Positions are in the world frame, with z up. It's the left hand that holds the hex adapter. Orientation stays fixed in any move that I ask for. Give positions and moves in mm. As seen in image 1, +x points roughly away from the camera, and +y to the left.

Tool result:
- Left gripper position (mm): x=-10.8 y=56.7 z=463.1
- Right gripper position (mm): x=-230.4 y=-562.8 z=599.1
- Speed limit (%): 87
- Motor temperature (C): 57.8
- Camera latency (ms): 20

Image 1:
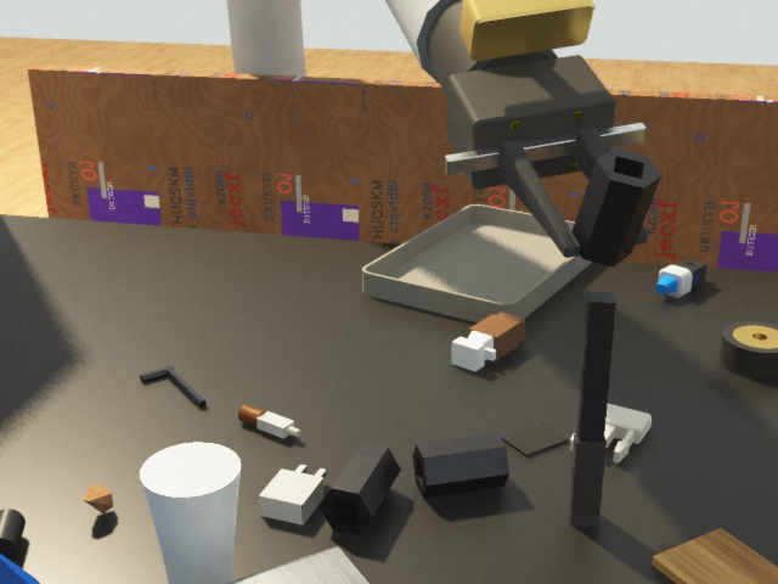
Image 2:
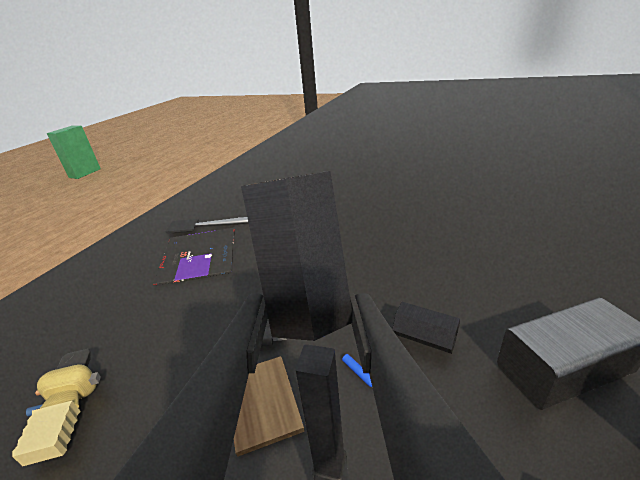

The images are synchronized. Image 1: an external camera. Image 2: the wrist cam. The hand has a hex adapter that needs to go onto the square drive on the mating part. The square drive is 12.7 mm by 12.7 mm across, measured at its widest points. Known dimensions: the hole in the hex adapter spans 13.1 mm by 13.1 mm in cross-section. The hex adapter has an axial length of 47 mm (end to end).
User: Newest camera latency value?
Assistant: 20 ms
